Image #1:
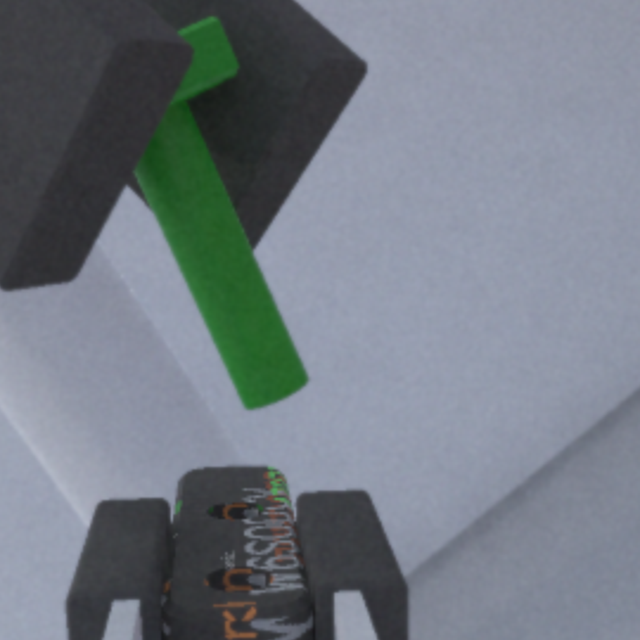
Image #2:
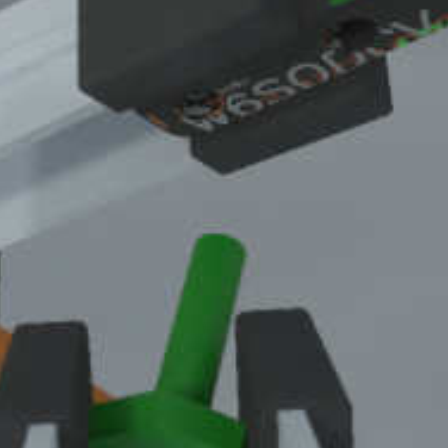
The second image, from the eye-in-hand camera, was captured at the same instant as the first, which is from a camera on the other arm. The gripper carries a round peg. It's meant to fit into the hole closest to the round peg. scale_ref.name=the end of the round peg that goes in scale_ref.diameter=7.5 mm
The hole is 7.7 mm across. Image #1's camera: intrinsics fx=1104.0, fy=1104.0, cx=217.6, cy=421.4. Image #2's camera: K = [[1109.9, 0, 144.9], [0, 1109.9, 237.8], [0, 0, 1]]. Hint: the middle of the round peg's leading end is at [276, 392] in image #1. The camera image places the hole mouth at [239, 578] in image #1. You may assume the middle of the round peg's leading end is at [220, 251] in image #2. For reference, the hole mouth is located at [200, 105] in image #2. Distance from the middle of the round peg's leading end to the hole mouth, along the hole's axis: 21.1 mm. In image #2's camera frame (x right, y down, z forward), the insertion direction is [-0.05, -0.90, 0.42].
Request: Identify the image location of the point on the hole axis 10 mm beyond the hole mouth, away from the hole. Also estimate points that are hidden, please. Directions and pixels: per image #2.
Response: [205, 165]
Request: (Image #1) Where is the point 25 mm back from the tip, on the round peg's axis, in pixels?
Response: [174, 169]
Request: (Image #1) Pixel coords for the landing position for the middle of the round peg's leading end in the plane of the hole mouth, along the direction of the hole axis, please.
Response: [282, 583]
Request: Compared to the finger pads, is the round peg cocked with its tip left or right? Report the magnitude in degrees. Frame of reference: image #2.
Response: Right, 15 deg
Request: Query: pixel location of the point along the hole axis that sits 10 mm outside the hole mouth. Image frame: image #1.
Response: [235, 491]
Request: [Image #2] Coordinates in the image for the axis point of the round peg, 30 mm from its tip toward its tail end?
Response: [174, 431]
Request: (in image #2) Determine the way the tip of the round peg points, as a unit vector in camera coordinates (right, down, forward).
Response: [0.23, -0.74, 0.63]
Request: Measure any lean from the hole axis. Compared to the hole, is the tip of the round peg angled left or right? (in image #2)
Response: Right.
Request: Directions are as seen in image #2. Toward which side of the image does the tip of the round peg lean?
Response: Right
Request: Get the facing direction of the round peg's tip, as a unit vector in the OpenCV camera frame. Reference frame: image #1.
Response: [0.42, 0.87, 0.25]
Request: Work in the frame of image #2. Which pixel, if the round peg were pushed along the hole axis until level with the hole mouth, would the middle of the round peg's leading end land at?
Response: [209, 122]
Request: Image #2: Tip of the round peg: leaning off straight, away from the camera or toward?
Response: Away
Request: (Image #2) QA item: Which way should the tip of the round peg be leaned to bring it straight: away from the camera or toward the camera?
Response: The tip should be leaned 17° toward the camera.
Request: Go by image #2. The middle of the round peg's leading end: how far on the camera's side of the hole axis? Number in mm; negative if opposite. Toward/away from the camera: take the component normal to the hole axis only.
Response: -4.9
